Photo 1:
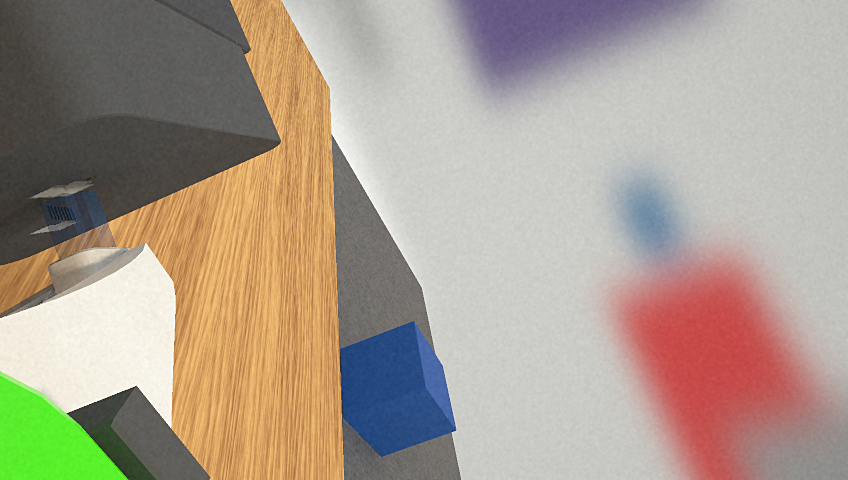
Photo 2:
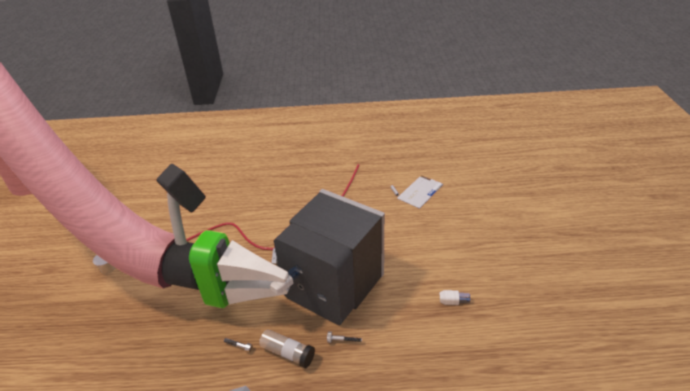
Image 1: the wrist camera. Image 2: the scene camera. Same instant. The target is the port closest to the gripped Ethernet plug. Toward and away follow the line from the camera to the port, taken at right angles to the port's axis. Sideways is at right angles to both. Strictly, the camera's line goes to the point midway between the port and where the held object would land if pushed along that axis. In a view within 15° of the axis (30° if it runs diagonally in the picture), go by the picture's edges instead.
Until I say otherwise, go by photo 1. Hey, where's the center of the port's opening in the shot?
(62, 191)
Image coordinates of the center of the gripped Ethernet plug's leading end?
(69, 199)
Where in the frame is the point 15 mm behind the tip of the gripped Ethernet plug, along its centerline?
(90, 256)
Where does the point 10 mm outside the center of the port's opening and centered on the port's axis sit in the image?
(79, 228)
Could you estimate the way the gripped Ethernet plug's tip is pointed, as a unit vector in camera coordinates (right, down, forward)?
[-0.37, -0.93, 0.05]
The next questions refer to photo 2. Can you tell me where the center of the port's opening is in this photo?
(298, 269)
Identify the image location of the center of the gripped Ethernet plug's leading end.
(296, 270)
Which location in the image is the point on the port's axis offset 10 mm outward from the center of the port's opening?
(293, 274)
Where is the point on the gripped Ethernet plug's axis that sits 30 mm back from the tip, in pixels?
(279, 285)
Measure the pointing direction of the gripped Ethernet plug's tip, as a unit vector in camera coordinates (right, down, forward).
[0.65, -0.50, 0.57]
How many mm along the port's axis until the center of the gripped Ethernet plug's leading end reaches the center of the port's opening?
3 mm
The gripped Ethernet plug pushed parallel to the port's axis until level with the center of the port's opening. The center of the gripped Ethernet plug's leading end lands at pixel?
(298, 269)
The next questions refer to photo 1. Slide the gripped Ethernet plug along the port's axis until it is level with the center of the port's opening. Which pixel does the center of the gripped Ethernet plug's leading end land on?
(65, 189)
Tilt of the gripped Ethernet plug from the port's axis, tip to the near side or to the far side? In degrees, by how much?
Far side, 6.0°
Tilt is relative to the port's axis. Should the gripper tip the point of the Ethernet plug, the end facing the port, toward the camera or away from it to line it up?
Toward the camera
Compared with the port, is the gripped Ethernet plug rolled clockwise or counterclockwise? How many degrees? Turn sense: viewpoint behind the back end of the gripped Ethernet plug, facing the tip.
0.0°
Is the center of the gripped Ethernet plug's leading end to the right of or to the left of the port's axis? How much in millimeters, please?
Right, 1 mm
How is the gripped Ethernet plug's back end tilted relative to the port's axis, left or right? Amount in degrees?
Left, 4.4°
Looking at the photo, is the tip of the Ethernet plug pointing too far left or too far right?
It's pointing too far right.
